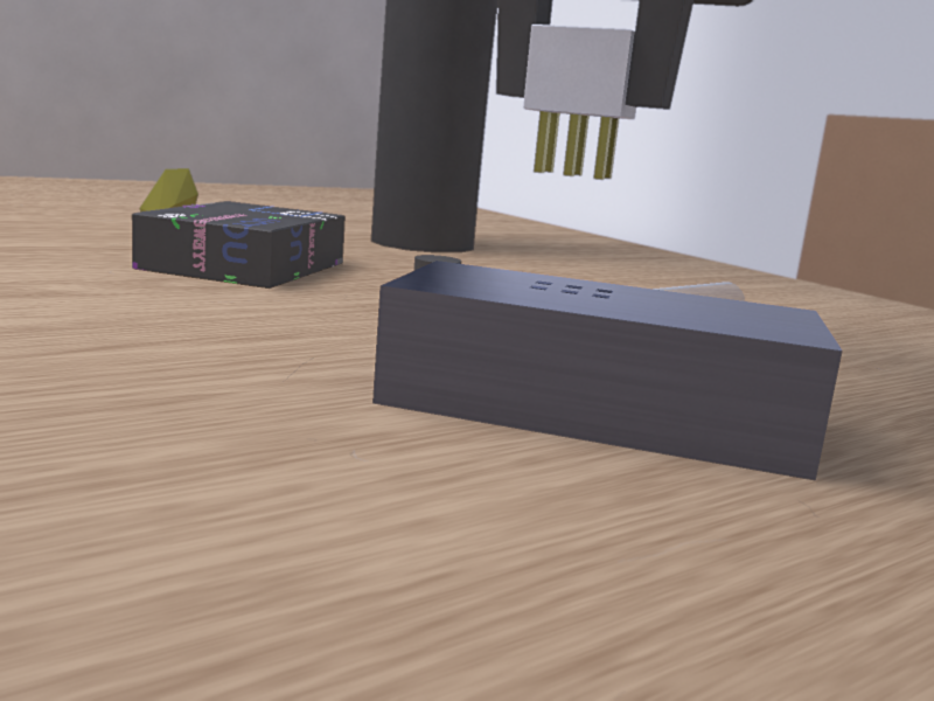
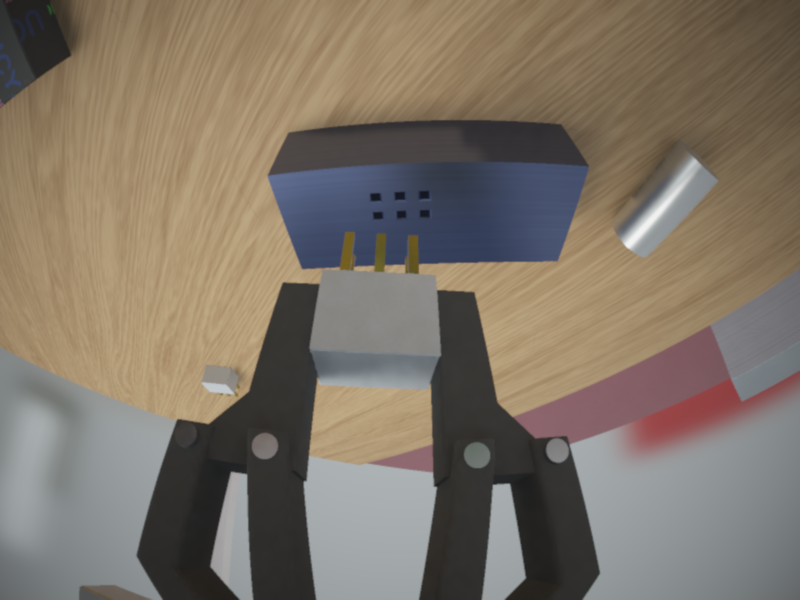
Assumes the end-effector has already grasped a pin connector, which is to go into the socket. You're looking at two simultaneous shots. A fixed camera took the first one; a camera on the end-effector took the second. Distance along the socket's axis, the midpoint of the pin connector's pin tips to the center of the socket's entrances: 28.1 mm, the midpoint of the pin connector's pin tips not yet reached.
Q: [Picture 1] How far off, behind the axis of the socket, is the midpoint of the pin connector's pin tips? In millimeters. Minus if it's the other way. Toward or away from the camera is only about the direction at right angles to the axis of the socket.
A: +10

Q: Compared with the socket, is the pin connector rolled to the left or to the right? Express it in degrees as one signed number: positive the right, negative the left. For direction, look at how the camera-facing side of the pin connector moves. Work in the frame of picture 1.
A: -8

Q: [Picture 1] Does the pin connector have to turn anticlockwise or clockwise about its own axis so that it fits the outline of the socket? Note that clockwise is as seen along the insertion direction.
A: Anticlockwise
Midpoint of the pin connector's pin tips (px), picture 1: [572, 175]
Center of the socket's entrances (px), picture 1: [571, 289]
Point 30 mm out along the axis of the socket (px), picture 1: [586, 171]
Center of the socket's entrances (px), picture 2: [400, 206]
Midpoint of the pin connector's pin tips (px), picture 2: [380, 247]
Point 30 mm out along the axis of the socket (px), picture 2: [399, 275]
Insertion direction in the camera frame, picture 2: [0.01, -0.81, 0.59]
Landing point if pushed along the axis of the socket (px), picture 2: [384, 185]
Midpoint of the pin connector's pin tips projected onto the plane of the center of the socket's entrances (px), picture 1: [560, 281]
